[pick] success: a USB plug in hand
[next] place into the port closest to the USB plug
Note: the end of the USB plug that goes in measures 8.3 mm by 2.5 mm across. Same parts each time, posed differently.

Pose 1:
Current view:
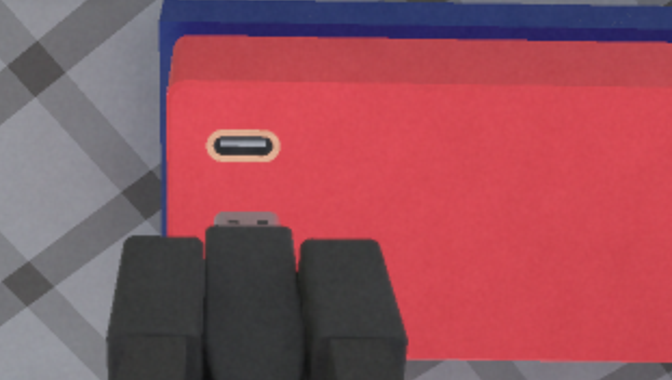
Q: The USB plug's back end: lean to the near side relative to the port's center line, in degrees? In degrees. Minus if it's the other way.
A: 0
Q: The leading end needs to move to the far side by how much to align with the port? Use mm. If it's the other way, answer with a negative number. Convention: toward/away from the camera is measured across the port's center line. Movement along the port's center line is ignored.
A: 0
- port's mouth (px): [243, 145]
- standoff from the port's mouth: 26 mm

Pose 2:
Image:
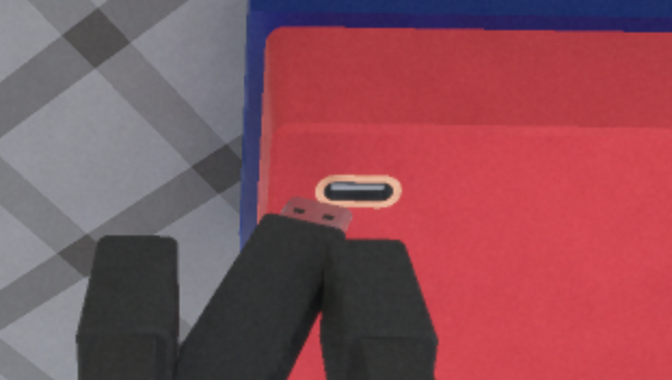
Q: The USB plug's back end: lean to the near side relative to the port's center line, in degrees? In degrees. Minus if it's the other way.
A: 9
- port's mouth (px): [358, 191]
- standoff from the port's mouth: 3 mm
